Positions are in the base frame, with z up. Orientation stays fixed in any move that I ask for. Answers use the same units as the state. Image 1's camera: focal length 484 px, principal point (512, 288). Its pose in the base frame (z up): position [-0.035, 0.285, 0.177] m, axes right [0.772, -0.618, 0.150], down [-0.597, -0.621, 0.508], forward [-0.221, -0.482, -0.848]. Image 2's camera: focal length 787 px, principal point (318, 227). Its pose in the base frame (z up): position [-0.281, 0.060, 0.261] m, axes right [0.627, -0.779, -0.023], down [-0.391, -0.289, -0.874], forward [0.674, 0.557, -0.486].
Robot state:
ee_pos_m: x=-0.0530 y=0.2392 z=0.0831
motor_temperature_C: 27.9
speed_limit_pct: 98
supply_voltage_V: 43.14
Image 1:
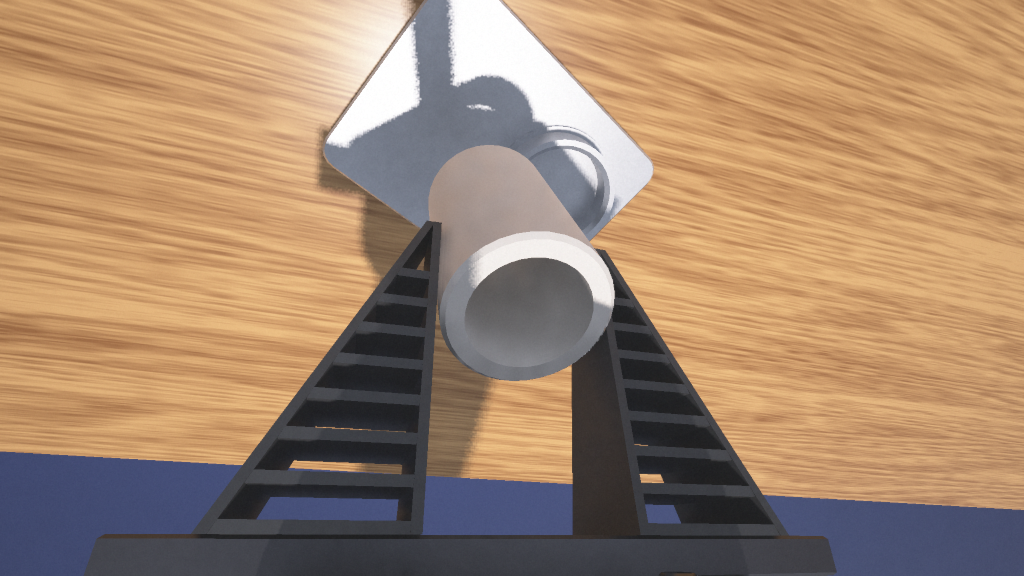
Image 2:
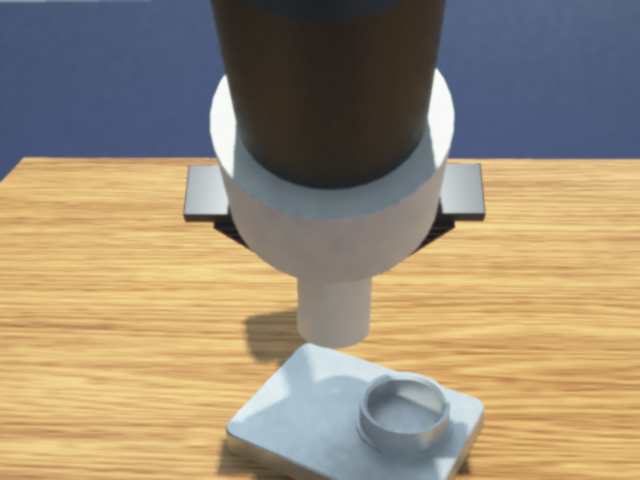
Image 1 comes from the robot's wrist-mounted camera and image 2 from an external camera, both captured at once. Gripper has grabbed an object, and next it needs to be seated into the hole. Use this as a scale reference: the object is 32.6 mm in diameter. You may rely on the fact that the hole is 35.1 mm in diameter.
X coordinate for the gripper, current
-0.0530 m

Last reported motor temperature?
27.9 C

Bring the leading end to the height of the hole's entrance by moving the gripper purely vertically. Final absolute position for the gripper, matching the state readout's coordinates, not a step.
x=-0.0530 y=0.2392 z=0.0446

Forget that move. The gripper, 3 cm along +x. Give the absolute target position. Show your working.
Now at x=-0.0530 y=0.2392 z=0.0831
Move by x=0.0300 y=0.0000 z=0.0000
x: -0.0530 + 0.0300 = -0.0230
y: 0.2392 + 0.0000 = 0.2392
z: 0.0831 + 0.0000 = 0.0831
So: x=-0.0230 y=0.2392 z=0.0831
